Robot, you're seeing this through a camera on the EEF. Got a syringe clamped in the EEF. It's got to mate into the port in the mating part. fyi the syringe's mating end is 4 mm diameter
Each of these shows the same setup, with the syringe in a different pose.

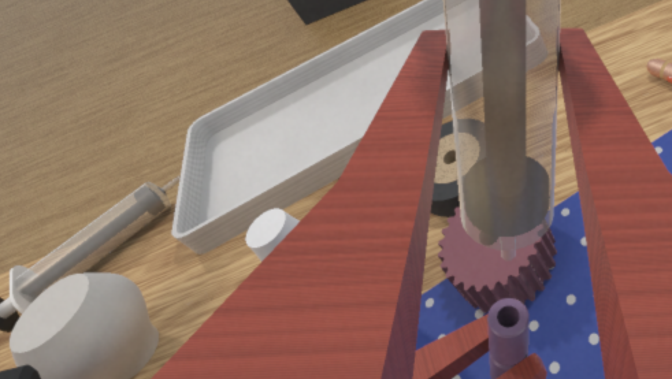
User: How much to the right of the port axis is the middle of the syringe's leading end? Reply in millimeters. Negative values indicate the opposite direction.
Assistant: 0

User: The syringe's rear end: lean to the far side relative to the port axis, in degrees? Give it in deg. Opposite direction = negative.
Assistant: 1

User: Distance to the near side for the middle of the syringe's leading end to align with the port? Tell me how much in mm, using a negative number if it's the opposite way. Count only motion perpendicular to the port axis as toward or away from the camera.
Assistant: 1

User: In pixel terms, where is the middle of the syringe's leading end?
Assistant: (508, 255)

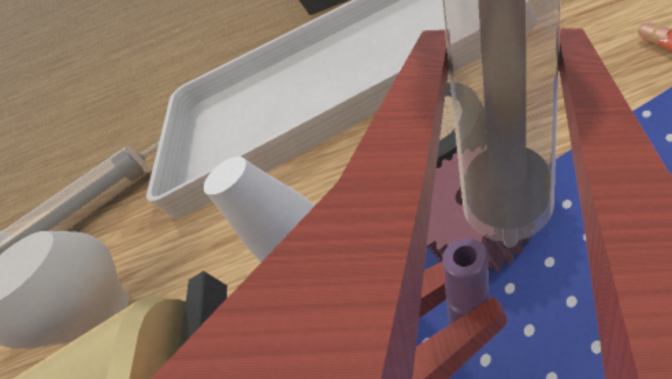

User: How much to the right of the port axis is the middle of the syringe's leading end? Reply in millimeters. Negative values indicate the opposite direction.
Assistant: 11

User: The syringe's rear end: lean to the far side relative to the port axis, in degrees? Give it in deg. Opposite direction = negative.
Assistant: -3

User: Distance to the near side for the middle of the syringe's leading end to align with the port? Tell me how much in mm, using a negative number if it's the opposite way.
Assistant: 3

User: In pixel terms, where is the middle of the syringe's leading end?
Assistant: (510, 241)

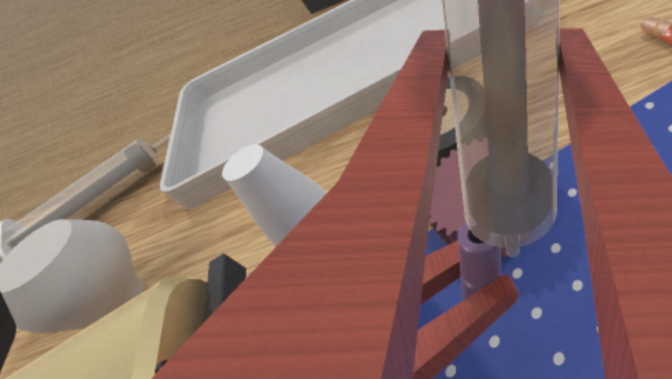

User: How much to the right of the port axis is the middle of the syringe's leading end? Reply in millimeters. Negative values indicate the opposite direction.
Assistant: 8

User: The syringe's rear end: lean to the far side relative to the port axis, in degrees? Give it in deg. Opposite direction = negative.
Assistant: 0

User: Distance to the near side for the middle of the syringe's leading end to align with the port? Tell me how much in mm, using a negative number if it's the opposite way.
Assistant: -7

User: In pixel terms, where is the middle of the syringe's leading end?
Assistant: (512, 251)
